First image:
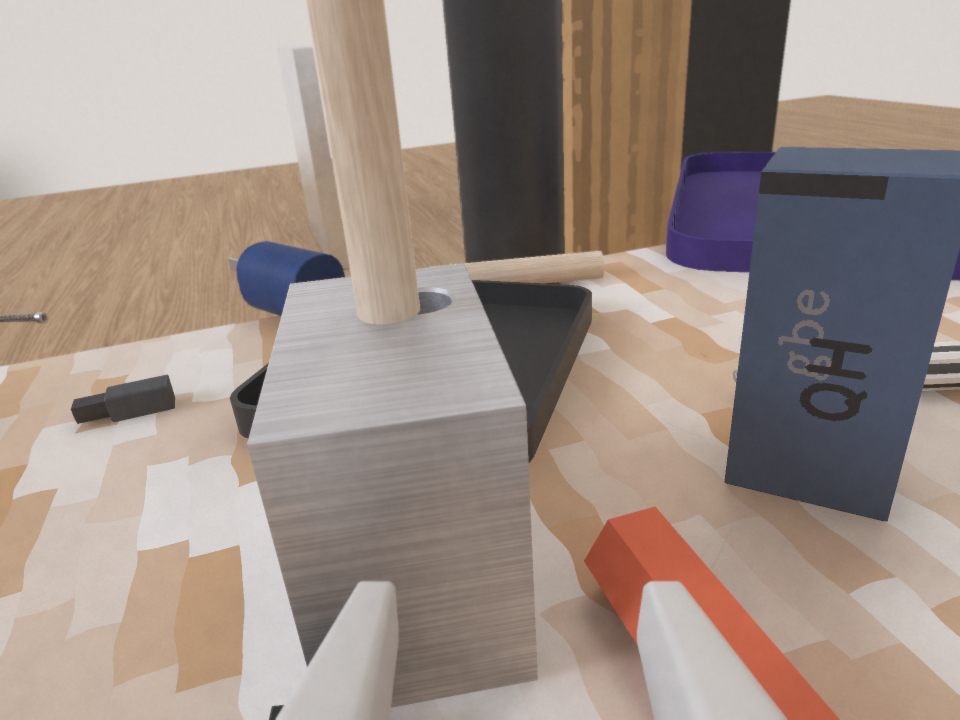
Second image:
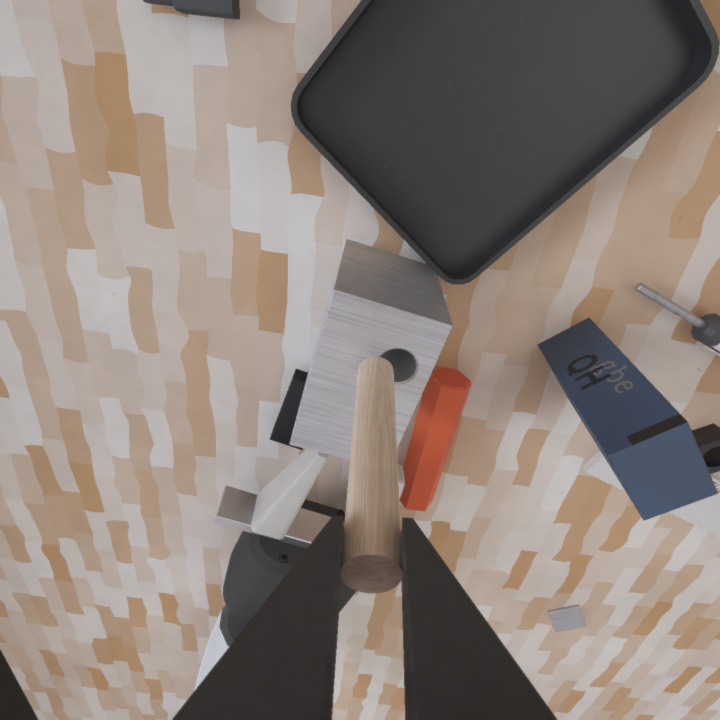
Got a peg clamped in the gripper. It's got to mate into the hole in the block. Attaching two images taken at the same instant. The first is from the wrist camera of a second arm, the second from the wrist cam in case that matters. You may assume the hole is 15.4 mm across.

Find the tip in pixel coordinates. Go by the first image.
(389, 311)
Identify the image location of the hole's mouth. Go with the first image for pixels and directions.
(419, 300)
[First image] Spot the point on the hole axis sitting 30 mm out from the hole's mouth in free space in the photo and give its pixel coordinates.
(404, 172)
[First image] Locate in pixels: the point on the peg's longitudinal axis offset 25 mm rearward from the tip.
(373, 203)
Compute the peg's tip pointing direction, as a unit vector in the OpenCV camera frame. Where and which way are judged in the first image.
[0.07, 0.89, 0.45]
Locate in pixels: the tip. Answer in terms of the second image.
(375, 372)
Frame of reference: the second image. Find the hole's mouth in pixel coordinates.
(397, 366)
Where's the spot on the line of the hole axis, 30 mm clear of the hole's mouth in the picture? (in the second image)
(399, 411)
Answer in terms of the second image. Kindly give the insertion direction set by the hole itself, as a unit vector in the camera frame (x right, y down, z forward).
[0.04, -0.52, 0.85]
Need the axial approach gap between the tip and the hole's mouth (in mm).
0
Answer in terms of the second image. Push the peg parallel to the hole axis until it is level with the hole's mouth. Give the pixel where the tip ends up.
(375, 372)
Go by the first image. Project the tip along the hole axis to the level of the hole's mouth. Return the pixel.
(389, 312)
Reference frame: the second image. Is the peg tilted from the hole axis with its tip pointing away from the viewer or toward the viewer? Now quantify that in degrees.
0 degrees
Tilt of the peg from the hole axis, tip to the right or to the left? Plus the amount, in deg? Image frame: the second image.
0 degrees
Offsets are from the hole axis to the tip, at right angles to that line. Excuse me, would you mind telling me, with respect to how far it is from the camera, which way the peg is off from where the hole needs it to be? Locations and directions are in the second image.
Too far from the camera
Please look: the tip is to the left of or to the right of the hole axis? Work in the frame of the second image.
Left
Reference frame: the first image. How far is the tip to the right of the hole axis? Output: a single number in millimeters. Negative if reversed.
-7
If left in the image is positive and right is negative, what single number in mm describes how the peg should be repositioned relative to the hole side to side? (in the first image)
-7 mm
